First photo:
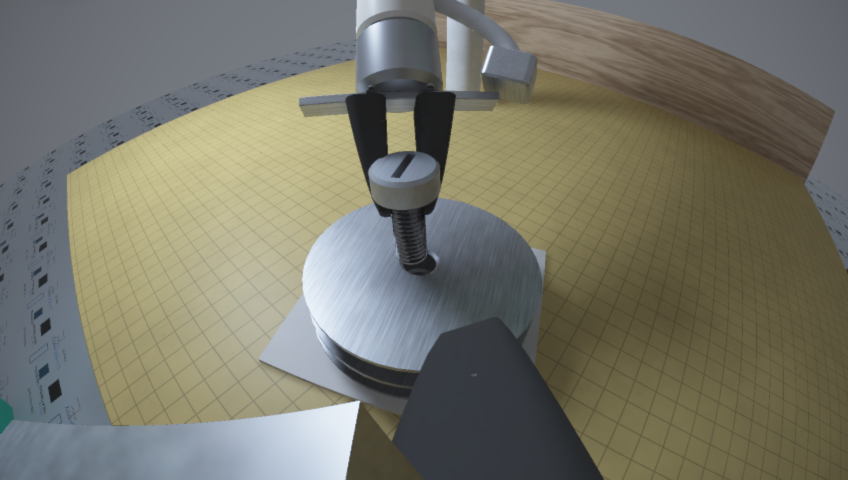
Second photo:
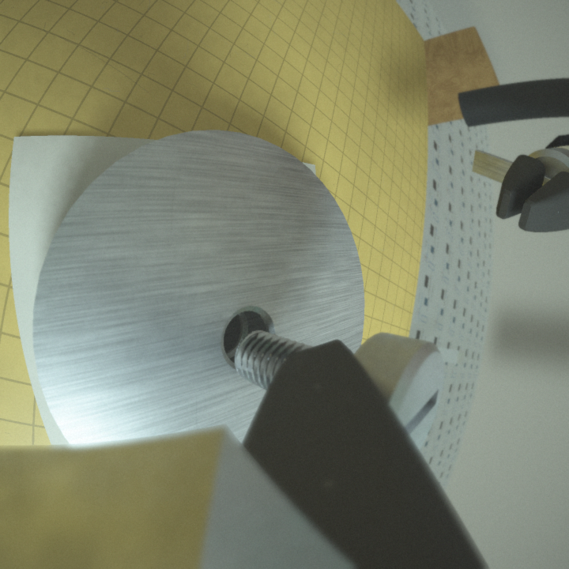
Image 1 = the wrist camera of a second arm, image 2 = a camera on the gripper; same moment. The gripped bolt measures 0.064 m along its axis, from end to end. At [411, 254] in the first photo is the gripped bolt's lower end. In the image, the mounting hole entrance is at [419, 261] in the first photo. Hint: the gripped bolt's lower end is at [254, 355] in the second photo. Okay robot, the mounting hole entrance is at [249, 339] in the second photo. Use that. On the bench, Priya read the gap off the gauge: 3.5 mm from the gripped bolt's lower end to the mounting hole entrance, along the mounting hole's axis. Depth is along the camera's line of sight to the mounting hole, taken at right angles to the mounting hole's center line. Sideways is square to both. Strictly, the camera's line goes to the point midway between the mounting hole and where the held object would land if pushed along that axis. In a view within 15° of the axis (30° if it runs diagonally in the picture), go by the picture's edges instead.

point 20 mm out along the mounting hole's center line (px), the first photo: [420, 237]
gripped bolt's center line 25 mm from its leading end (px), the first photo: [409, 223]
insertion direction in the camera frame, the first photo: [-0.03, 0.77, 0.64]
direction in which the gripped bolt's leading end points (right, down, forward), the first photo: [0.04, 0.76, 0.65]
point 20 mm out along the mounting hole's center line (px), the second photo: [285, 349]
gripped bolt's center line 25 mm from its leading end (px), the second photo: [304, 375]
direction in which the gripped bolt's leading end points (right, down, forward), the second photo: [-0.69, -0.10, 0.72]
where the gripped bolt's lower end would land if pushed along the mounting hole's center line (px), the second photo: [249, 353]
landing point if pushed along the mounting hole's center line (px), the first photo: [411, 259]

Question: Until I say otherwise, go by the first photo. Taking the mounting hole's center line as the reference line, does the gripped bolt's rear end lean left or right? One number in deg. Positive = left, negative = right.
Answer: 4

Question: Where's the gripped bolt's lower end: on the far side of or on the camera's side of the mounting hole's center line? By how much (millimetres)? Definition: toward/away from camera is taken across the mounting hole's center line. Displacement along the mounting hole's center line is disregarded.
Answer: 2 mm to the far side

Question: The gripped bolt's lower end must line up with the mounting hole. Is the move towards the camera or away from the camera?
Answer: towards

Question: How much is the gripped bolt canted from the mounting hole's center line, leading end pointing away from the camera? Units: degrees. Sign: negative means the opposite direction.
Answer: 0

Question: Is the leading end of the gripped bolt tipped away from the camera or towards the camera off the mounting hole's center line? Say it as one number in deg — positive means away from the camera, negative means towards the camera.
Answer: 0

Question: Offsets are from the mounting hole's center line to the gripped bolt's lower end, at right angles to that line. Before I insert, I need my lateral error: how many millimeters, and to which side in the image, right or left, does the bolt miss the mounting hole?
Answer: 5 mm, left

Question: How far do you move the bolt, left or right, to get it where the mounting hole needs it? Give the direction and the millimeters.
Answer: 5 mm right
